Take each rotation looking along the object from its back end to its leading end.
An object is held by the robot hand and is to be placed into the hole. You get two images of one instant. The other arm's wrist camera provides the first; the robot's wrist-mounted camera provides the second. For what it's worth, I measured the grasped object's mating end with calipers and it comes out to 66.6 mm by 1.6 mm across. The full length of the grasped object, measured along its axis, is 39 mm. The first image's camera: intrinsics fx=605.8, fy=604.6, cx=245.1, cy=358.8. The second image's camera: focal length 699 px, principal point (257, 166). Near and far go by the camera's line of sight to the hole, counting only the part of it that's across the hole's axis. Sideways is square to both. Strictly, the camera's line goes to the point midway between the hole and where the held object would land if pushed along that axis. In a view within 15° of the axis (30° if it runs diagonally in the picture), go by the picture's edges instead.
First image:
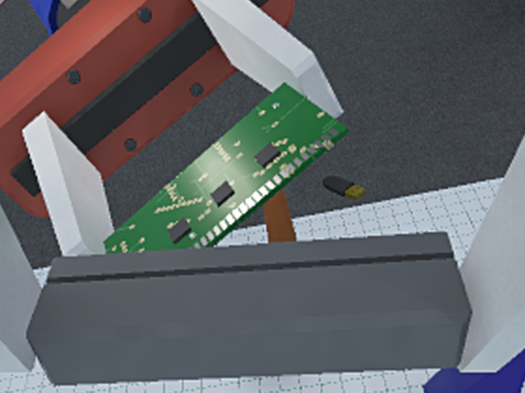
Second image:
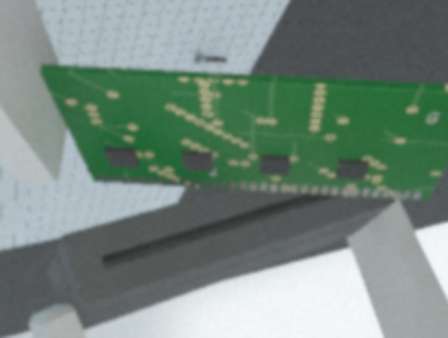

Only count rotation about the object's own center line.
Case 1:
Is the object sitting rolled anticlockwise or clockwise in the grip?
Clockwise
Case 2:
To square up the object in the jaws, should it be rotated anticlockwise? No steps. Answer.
Yes
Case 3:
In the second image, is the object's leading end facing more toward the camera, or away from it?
Away
